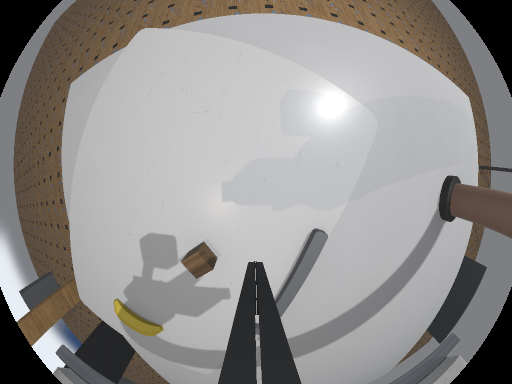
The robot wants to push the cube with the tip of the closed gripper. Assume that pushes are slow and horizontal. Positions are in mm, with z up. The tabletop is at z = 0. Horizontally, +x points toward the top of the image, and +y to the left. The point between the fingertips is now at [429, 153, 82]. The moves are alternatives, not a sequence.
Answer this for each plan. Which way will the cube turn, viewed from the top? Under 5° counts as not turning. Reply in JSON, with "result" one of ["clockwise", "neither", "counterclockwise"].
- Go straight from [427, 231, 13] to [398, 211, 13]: {"result": "clockwise"}
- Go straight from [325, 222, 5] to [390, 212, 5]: {"result": "neither"}
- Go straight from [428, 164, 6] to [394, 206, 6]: {"result": "neither"}
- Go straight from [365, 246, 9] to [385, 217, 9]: {"result": "neither"}
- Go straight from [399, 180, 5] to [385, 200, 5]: {"result": "clockwise"}
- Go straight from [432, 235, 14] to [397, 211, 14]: {"result": "clockwise"}
